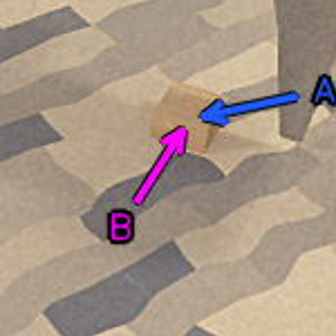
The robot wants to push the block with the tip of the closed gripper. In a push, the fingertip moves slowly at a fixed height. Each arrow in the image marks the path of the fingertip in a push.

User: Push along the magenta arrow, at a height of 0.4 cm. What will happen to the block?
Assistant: It slides along with almost no turn.
